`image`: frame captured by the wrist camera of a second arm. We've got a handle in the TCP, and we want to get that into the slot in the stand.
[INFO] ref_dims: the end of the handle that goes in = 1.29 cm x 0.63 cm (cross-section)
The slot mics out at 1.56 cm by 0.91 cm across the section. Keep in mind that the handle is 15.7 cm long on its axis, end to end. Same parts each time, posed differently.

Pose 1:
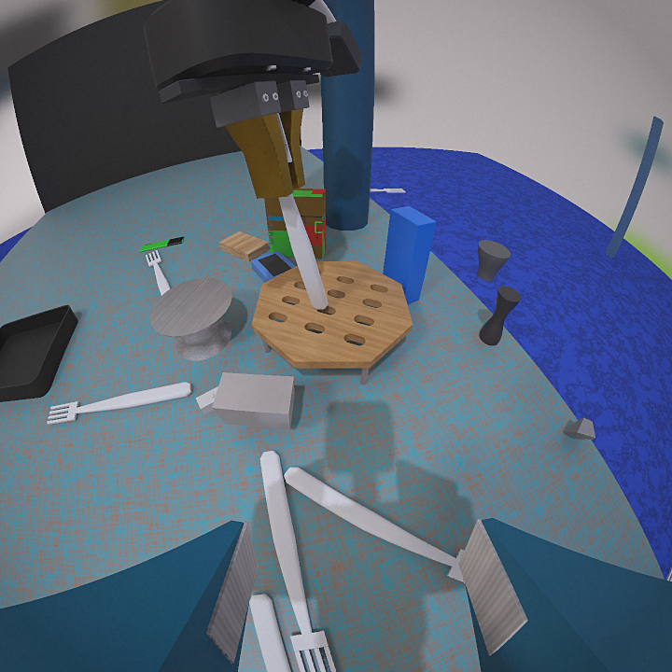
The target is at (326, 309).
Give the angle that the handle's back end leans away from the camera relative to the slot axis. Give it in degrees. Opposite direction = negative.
-7

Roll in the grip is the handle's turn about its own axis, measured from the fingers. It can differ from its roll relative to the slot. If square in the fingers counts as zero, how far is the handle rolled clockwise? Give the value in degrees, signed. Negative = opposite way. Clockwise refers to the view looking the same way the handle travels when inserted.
-16

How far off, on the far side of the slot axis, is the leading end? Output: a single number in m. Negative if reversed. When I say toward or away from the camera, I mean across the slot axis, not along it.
0.002

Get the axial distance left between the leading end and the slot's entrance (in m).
0.001

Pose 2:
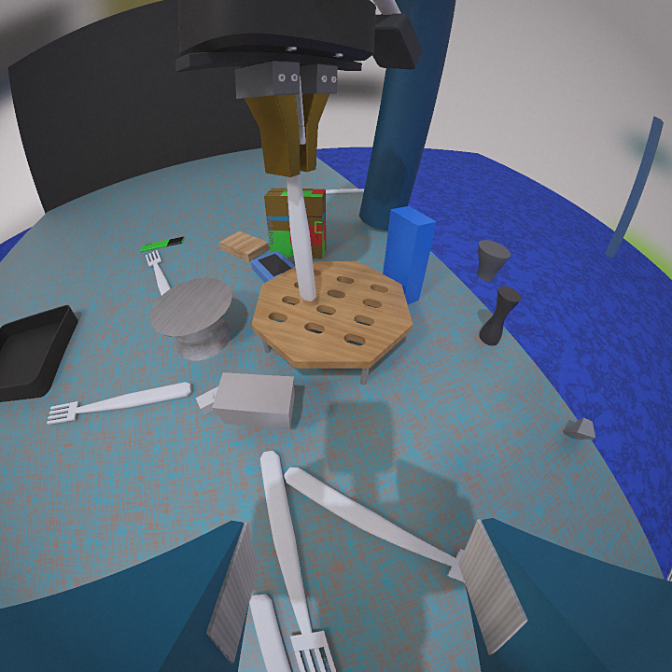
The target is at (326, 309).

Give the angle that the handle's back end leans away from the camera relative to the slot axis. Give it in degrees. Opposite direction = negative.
-4

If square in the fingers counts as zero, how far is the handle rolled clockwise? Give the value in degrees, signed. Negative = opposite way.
-17

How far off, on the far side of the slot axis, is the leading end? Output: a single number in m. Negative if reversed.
0.003

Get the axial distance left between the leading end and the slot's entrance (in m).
0.009

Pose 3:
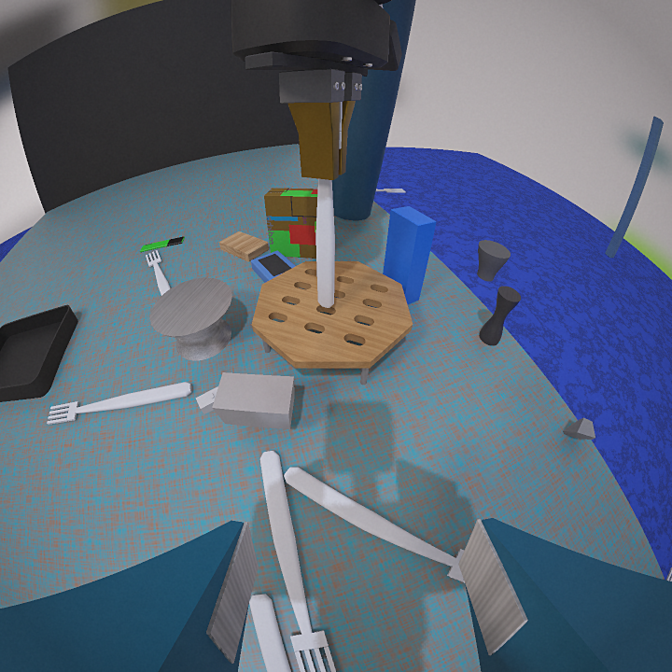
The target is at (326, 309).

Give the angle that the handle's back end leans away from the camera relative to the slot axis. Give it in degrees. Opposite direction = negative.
0

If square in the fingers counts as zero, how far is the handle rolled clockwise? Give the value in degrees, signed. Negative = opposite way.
0

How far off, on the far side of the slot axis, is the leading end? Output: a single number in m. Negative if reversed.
0.000

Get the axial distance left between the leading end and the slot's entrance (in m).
0.004

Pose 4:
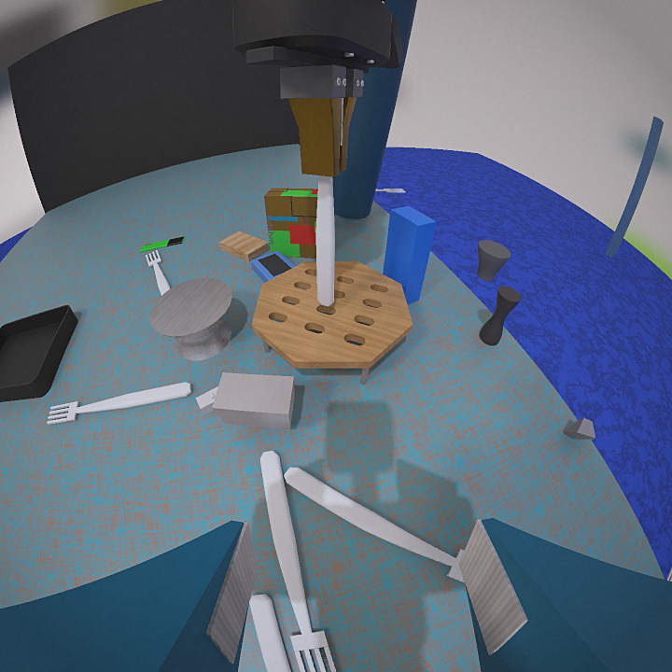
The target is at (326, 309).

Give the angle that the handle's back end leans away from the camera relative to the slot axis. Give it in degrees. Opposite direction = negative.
0

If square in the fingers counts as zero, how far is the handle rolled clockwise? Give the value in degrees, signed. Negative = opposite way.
0

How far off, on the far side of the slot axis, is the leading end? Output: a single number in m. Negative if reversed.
-0.001

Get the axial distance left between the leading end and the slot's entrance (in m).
0.006

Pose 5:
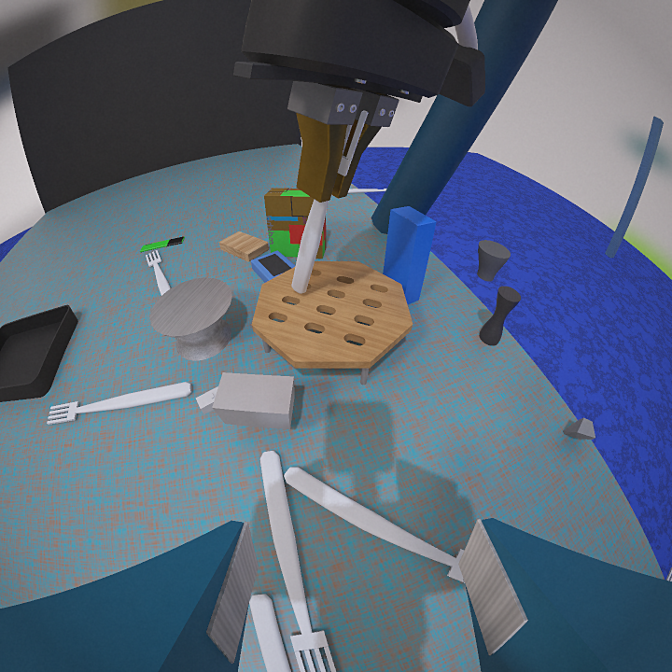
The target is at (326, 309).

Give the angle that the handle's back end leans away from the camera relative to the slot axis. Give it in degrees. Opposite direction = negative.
-19

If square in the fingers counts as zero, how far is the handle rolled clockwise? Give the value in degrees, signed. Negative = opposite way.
-21

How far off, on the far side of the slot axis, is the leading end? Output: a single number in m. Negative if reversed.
0.021

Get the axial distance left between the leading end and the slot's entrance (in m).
0.004

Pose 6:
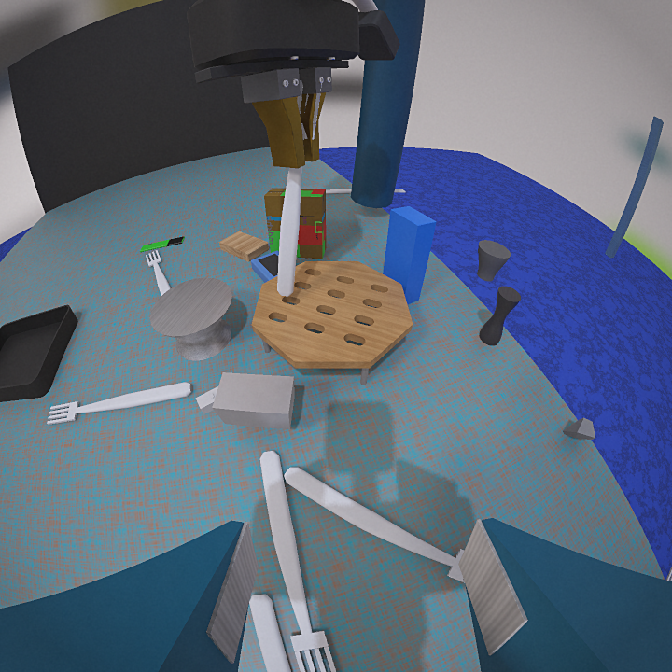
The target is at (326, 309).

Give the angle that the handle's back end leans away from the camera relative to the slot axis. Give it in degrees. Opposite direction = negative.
4

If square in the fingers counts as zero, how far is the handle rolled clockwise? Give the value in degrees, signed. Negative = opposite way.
-29

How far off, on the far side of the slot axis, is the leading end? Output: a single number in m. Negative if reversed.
0.012

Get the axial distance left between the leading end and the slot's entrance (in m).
0.008

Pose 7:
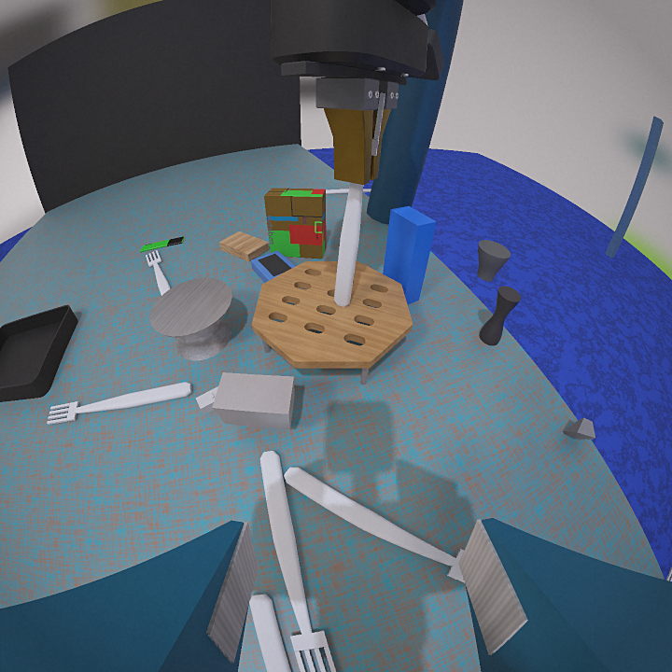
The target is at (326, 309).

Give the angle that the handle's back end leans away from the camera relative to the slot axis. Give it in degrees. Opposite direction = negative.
0

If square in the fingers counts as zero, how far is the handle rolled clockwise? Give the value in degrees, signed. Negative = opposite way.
-10

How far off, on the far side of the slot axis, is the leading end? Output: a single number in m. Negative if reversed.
0.006

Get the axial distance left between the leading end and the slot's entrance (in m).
0.000

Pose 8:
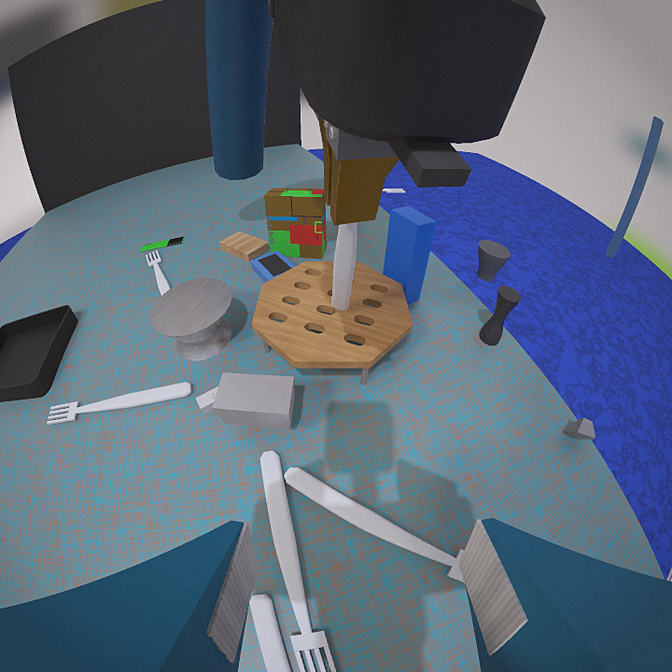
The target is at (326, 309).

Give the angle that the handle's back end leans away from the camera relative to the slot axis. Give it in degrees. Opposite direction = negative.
-21

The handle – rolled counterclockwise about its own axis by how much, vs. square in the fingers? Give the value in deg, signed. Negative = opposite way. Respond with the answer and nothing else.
-32

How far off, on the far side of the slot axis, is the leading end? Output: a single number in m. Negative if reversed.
-0.004

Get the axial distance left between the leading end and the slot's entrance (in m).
0.006
